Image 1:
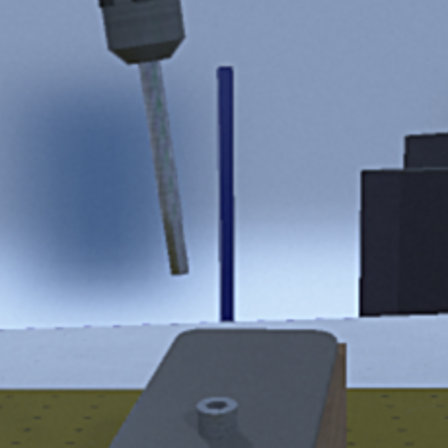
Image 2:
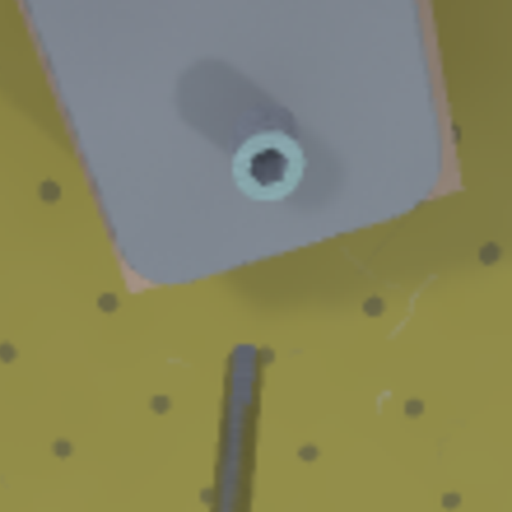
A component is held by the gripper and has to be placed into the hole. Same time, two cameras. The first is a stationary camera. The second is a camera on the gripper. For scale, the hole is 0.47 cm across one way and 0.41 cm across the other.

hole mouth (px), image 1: (216, 405)
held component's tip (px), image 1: (180, 273)
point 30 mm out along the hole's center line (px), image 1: (209, 257)
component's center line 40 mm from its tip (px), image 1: (147, 50)
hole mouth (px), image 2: (268, 166)
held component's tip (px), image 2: (245, 358)
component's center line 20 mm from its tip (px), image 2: (233, 483)
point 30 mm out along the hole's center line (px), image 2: (286, 333)
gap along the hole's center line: 27.8 mm
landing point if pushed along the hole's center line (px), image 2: (232, 204)
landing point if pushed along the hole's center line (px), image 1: (189, 410)
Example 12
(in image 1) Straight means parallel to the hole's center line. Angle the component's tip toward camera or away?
away
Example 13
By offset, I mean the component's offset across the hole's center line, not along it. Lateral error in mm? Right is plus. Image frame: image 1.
-5.5 mm
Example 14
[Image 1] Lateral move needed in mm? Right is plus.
5.5 mm
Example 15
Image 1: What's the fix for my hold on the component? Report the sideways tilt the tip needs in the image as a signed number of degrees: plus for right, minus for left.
-5°
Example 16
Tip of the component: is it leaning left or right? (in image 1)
Right.
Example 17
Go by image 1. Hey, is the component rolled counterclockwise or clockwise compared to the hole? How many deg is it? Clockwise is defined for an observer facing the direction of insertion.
Unclear from this view: probably between 29° clockwise and 4° counterclockwise. I'd look again from closer, or from another side.
